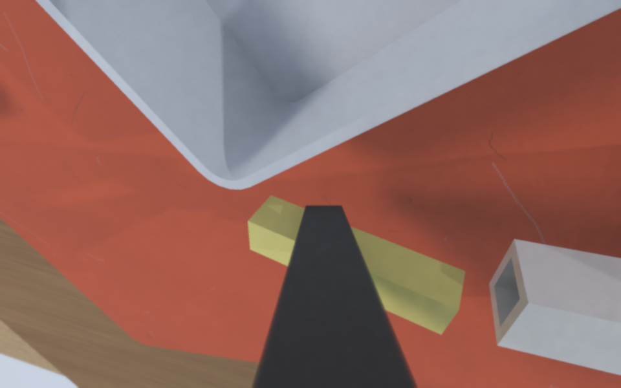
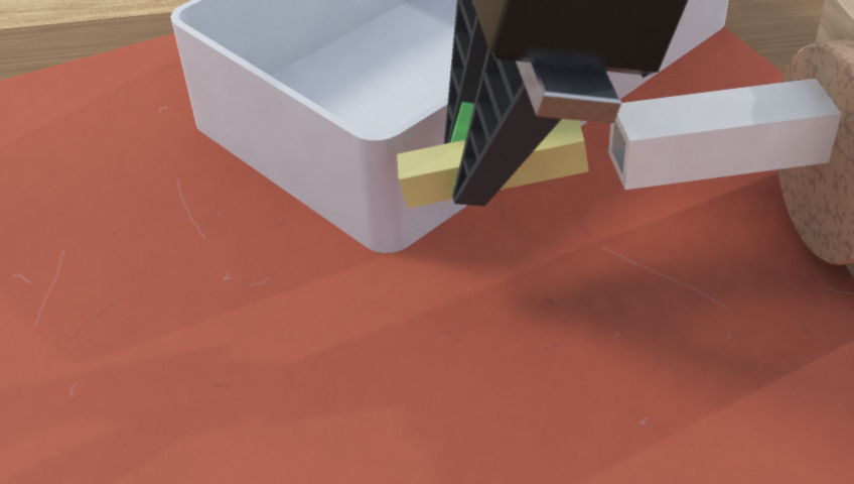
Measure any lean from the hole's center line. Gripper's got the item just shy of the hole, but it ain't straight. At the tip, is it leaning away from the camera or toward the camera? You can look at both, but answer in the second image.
Toward

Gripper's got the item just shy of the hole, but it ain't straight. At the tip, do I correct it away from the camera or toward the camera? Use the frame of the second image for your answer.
Away

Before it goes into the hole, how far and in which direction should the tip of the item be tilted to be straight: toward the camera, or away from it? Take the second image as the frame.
10° away from the camera

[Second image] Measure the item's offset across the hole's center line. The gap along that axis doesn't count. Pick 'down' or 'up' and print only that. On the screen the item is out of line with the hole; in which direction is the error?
up

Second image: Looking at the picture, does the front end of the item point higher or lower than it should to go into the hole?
higher

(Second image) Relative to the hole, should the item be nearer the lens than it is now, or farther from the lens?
Farther

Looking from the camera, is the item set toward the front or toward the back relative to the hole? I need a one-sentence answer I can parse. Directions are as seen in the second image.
It is set toward the front.
